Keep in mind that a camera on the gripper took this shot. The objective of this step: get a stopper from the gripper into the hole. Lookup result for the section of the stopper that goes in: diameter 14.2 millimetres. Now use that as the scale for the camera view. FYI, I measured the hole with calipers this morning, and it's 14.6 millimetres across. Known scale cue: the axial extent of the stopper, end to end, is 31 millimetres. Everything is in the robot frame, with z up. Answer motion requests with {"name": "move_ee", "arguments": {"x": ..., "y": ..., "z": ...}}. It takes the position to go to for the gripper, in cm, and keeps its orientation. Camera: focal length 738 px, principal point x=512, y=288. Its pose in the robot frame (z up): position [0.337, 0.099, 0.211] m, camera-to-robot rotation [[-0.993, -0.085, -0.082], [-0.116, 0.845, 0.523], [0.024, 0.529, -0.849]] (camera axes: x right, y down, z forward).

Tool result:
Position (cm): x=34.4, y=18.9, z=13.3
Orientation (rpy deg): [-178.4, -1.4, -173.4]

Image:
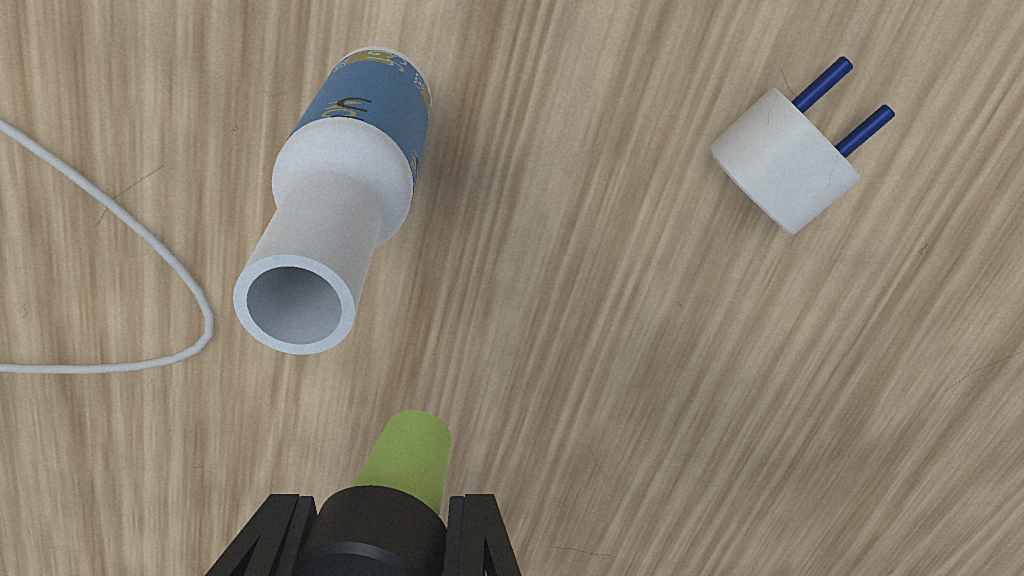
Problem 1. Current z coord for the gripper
13.3

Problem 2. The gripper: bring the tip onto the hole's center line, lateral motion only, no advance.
{"name": "move_ee", "arguments": {"x": 36.5, "y": 16.6, "z": 13.3}}

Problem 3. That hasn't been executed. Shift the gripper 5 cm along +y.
{"name": "move_ee", "arguments": {"x": 34.4, "y": 23.9, "z": 13.3}}
